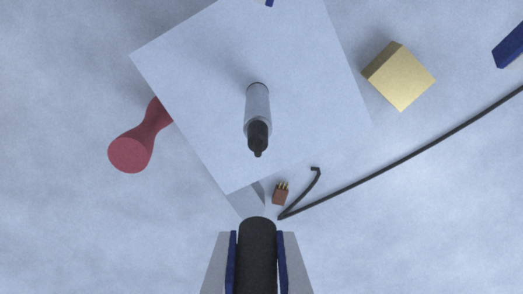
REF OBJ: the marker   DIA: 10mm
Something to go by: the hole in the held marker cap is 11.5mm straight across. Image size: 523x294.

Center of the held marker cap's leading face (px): (257, 228)
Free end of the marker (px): (257, 154)
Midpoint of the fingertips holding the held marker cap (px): (256, 237)
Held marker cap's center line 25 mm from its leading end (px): (255, 286)
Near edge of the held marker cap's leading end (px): (257, 215)
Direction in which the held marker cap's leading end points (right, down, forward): [0.03, -0.59, 0.80]
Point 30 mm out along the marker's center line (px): (258, 196)
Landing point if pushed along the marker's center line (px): (257, 206)
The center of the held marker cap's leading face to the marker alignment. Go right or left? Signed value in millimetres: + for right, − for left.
0.3
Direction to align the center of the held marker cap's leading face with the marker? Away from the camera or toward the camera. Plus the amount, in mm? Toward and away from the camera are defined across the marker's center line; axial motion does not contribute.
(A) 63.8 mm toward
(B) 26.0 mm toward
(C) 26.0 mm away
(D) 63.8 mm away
B
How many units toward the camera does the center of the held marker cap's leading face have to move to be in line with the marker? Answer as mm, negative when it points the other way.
26.0
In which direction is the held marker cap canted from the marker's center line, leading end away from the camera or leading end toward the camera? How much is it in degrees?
Toward, 10.0°
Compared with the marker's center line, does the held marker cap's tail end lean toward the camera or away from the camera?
Away
